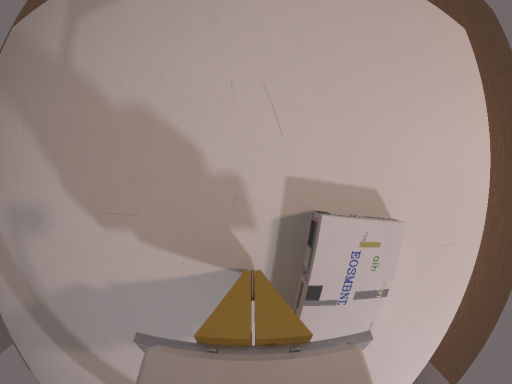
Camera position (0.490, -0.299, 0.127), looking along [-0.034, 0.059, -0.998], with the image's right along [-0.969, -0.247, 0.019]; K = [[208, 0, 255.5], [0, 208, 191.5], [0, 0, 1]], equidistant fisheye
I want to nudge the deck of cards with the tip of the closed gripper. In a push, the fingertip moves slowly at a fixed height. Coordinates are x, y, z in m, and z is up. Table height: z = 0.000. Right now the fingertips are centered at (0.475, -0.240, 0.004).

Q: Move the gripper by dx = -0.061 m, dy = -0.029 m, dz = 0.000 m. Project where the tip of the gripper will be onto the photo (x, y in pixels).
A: (350, 250)

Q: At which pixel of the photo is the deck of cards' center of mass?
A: (348, 281)

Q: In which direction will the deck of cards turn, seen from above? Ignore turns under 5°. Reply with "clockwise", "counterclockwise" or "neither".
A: clockwise

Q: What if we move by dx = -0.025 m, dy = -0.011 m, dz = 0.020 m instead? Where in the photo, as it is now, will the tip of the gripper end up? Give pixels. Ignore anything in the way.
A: (301, 280)

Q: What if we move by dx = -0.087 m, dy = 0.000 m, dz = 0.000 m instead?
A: (364, 290)

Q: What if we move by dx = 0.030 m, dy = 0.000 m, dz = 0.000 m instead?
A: (207, 262)

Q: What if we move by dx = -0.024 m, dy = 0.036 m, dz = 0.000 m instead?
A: (272, 321)

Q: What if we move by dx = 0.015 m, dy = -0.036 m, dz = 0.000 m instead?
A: (243, 216)
